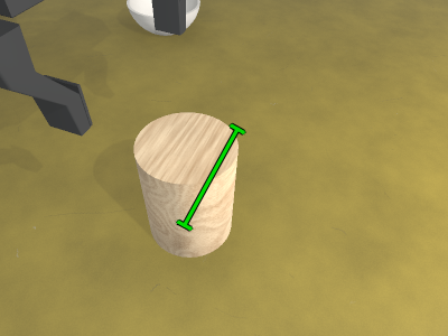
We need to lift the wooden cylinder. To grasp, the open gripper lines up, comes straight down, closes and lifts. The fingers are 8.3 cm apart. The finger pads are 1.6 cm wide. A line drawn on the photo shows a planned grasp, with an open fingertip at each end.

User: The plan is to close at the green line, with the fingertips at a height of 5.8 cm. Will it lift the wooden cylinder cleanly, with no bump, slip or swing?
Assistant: Yes.
